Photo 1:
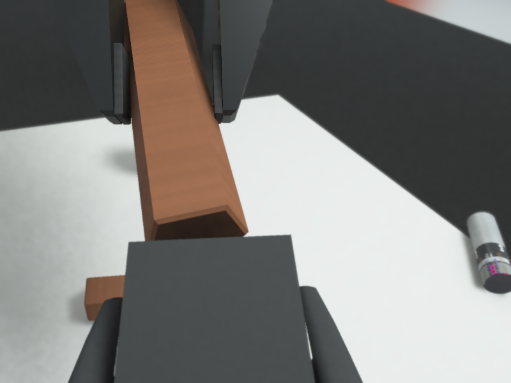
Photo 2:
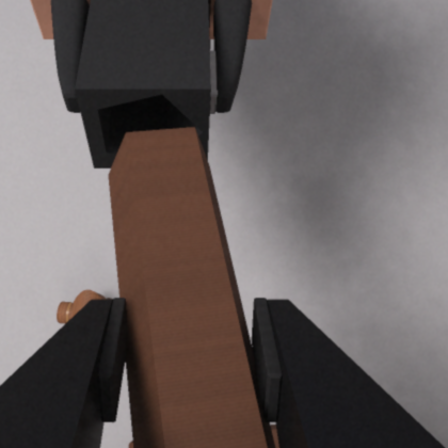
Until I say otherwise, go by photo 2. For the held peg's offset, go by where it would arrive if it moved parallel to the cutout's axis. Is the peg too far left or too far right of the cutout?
right
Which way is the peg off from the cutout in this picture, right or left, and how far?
Right, 3.2 mm
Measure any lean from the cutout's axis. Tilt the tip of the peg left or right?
Right
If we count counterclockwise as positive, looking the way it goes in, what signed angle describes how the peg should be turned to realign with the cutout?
22°
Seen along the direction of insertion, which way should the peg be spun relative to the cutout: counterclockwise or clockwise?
It should be spun counterclockwise.
